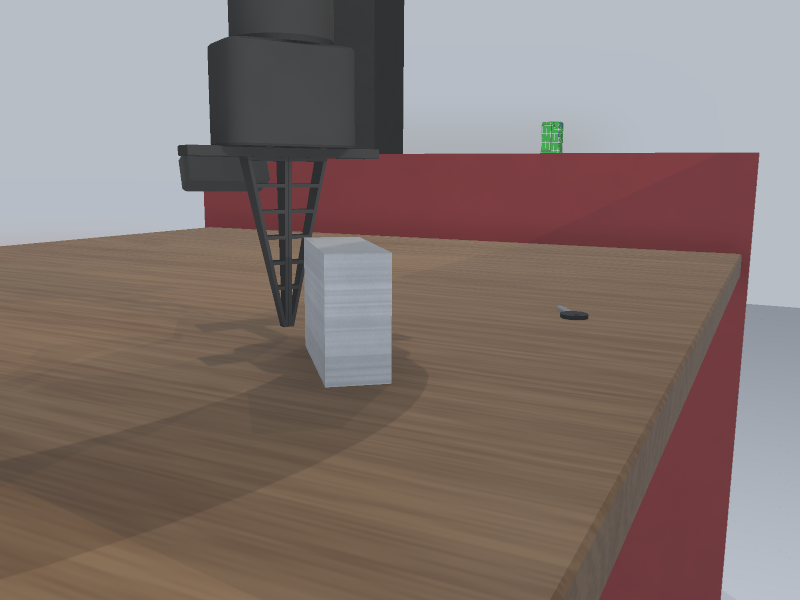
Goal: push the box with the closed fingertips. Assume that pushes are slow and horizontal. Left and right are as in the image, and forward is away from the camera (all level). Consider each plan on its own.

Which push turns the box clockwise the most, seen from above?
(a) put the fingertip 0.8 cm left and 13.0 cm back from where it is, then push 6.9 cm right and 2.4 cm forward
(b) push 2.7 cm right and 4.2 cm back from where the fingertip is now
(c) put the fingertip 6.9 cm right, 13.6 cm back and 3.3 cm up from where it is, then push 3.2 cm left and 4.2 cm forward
(c)

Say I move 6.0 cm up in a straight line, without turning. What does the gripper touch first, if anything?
Nothing

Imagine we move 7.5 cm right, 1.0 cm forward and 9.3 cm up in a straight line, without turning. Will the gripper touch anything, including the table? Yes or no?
No
